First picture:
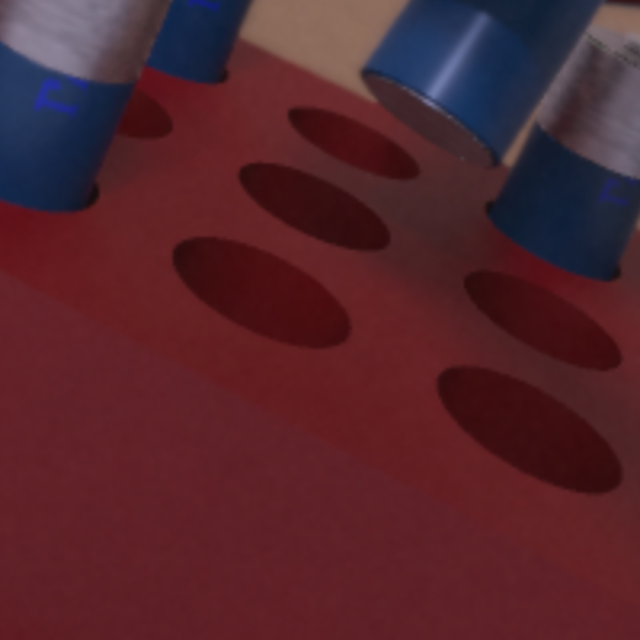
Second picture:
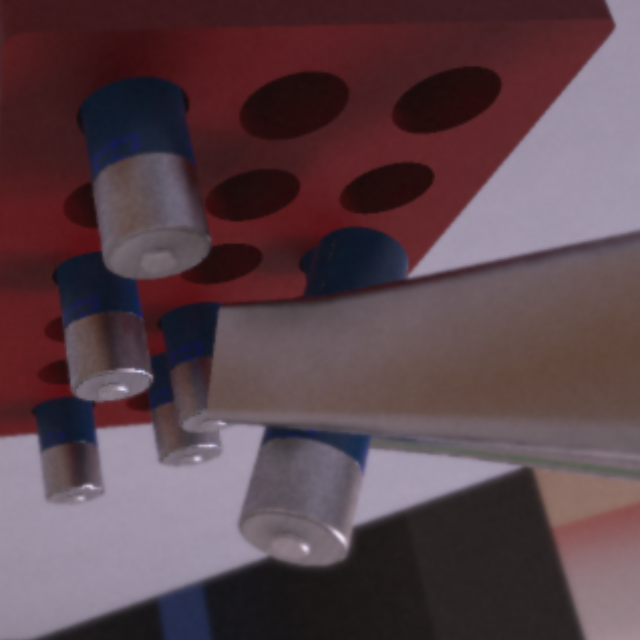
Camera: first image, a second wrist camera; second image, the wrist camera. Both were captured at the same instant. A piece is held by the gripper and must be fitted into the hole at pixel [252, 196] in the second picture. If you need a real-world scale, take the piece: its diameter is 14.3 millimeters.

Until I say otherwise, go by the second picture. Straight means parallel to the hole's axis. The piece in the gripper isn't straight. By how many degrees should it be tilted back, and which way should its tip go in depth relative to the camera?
20°, tip toward the camera
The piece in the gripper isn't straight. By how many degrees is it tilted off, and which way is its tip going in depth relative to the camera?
20°, tip away from the camera
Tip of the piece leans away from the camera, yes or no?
Yes
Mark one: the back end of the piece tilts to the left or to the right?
left
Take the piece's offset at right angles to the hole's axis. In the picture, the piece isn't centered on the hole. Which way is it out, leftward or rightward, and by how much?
Rightward, 14.4 mm
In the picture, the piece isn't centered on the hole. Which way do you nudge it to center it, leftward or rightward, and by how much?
Leftward, 14.4 mm
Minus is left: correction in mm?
-14.4 mm
